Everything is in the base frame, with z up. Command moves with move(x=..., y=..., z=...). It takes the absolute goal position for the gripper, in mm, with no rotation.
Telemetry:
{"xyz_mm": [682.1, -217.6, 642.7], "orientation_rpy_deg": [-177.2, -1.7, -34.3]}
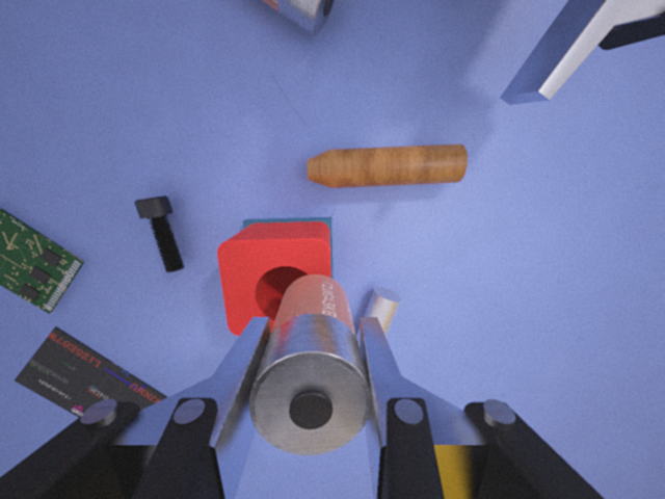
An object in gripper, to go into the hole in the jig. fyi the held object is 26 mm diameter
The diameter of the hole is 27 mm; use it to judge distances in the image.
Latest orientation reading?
[-177.2, -1.7, -34.3]
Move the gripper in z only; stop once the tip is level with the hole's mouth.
move(x=682.1, y=-217.6, z=634.0)
